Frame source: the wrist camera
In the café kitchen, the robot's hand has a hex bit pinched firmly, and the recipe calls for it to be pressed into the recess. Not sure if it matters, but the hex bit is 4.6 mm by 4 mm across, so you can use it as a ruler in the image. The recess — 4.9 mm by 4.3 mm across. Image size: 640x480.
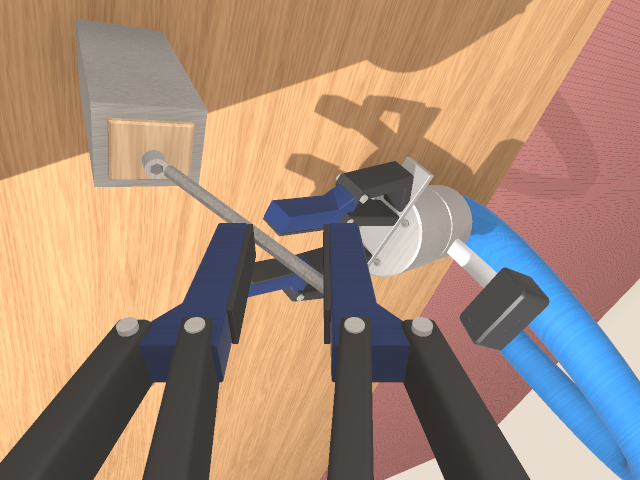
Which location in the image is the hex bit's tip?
[167, 170]
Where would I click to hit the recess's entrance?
[156, 169]
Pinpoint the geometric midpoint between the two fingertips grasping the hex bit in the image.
[288, 239]
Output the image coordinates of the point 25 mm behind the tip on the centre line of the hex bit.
[218, 207]
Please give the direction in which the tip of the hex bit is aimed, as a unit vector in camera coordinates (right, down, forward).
[-0.78, -0.55, 0.29]
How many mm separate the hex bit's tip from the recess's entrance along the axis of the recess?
5.3 mm
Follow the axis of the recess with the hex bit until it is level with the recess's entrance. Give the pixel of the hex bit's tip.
[165, 162]
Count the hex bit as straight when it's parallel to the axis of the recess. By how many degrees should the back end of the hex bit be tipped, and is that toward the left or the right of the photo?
27°, toward the left.
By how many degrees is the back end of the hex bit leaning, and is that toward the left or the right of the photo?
27°, toward the right.
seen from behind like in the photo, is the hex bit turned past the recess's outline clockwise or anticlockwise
anticlockwise
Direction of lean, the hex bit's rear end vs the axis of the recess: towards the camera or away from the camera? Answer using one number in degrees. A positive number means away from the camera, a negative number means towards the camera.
+13
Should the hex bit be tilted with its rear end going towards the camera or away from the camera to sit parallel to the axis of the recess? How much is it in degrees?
13 deg towards
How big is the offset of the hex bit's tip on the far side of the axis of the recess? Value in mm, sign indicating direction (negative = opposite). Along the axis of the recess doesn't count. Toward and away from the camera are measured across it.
-1.8
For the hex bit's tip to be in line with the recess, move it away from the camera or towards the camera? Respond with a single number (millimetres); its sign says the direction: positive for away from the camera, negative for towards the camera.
+1.8
